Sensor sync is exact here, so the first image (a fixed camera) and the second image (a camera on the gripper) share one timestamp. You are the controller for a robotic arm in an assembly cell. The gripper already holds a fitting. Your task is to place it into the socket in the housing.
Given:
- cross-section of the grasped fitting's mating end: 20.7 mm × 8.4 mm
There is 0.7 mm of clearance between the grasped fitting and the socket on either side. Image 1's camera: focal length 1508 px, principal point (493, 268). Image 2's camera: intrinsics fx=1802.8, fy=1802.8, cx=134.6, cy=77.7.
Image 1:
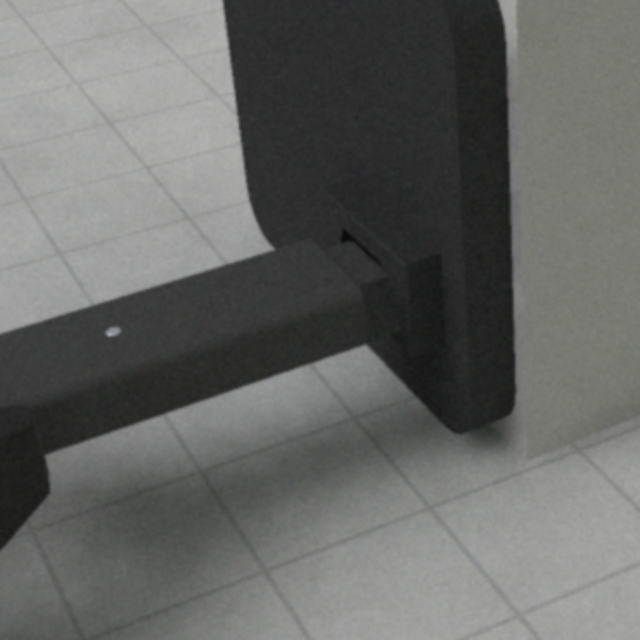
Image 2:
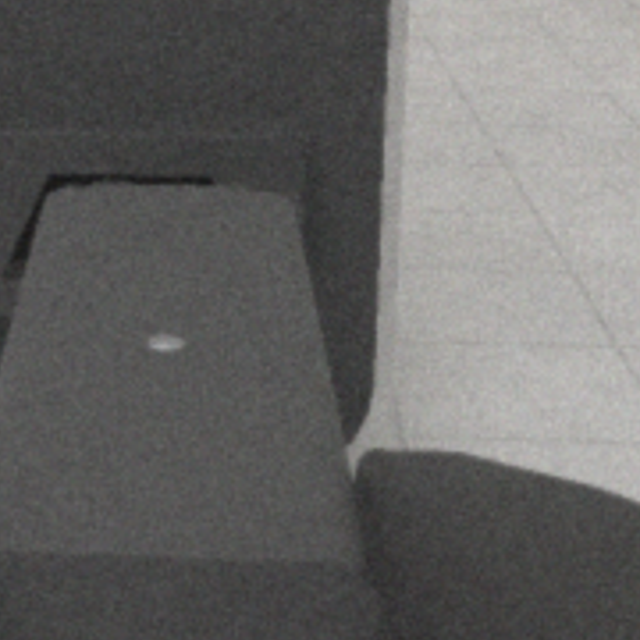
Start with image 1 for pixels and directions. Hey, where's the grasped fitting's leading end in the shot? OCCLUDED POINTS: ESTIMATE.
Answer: (372, 279)
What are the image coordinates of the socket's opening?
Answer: (364, 270)
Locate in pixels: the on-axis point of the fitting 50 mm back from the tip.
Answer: (71, 377)
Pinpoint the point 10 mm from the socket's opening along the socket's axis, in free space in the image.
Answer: (308, 288)
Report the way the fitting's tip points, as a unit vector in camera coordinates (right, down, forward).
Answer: [0.86, -0.29, 0.42]
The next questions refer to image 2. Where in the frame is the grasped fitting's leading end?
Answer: (168, 228)
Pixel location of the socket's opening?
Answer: (129, 228)
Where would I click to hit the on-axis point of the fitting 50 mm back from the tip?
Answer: (162, 471)
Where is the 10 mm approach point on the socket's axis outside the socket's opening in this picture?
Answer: (126, 263)
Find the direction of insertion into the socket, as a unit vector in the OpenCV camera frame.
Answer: [0.02, -0.21, 0.98]
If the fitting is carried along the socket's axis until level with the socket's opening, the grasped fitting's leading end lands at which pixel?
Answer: (168, 228)
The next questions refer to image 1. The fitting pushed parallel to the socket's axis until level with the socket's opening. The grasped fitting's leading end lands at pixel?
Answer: (373, 279)
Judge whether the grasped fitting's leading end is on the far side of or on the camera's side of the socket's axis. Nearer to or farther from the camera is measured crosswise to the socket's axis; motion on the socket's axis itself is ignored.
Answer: Camera's side
